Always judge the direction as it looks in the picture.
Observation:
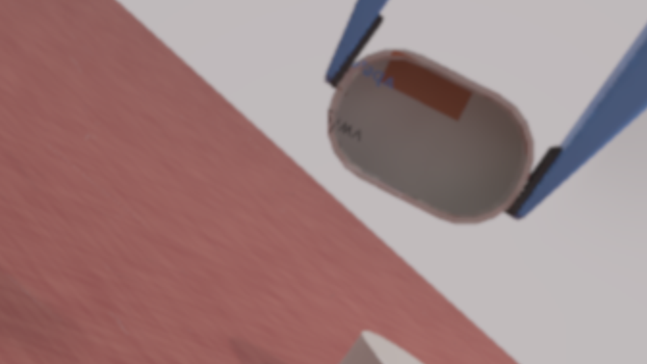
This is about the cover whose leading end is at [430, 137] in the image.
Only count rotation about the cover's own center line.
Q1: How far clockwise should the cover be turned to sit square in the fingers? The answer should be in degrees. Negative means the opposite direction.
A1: 9

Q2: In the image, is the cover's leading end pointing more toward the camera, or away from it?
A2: toward

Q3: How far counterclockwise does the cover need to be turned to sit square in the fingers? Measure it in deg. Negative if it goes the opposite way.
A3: -9
